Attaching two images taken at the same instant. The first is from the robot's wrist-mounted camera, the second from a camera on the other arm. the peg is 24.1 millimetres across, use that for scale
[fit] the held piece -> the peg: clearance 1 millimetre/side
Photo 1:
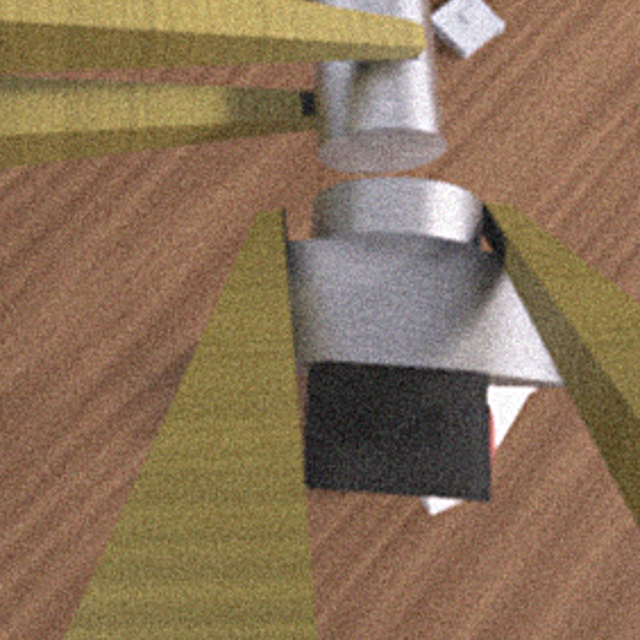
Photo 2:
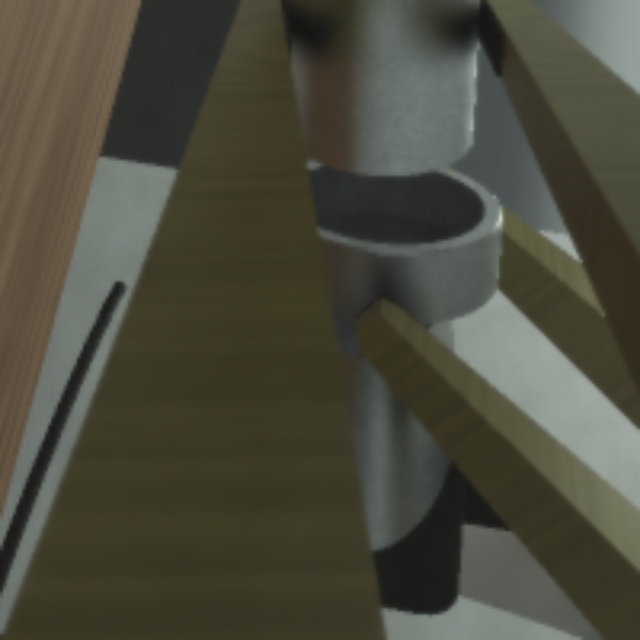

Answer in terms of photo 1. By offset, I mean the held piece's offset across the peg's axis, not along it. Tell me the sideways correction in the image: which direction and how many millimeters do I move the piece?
Left, 1.7 mm

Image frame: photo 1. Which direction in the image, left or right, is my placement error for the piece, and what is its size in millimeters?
Right, 1.7 mm

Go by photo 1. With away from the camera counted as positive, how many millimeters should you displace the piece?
1.0 mm

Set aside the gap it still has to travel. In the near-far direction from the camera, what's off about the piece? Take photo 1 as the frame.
It's too near the camera.

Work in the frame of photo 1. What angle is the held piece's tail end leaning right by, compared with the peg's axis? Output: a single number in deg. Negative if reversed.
-6

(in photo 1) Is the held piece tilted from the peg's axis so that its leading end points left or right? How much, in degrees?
right, 6°
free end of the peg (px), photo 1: (381, 152)
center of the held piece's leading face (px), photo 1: (395, 204)
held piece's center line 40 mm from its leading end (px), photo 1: (392, 434)
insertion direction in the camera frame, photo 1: [-0.03, -0.93, 0.36]
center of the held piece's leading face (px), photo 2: (385, 199)
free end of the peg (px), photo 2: (376, 129)
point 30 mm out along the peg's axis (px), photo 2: (370, 329)
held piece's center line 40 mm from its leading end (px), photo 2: (371, 469)
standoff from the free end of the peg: 10.8 mm
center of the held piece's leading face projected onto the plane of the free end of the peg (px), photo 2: (387, 125)
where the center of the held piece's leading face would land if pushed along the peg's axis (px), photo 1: (390, 149)
